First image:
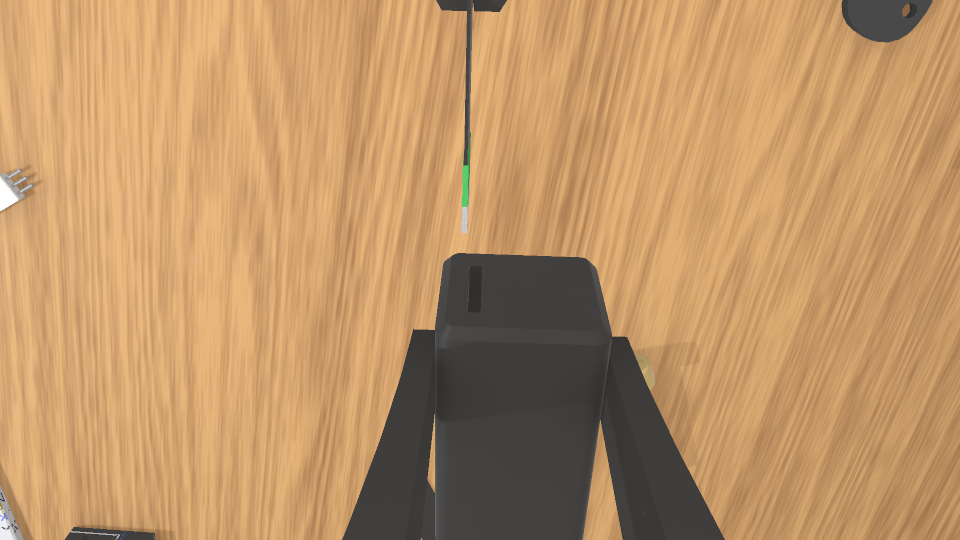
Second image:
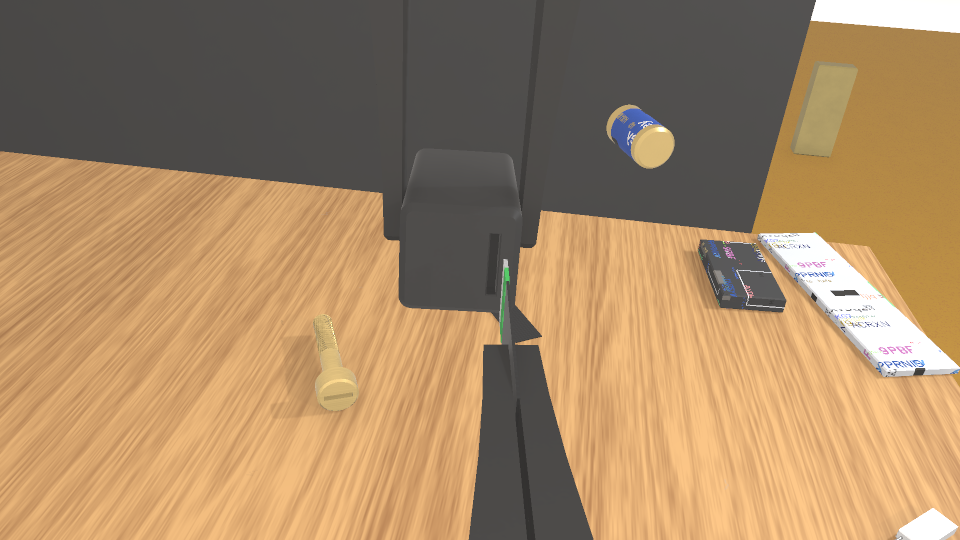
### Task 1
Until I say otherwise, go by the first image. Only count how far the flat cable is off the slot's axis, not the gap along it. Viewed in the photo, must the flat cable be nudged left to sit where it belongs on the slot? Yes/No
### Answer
No
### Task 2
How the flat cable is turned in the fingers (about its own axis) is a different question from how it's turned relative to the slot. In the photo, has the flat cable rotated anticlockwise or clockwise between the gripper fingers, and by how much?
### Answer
It has rotated 2.3° clockwise between the fingers.
